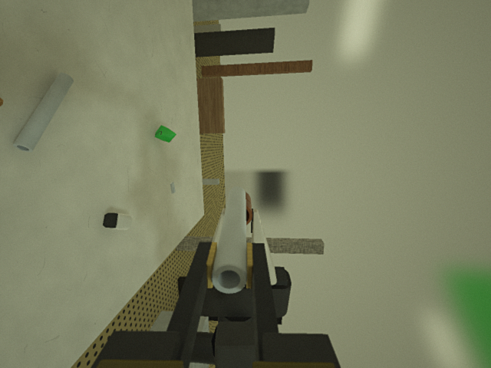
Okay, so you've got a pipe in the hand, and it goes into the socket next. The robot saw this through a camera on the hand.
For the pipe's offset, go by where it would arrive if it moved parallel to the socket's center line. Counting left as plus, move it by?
-3.4 mm
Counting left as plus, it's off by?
3.4 mm
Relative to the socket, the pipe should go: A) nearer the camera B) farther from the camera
B
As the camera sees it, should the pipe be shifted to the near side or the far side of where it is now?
the far side
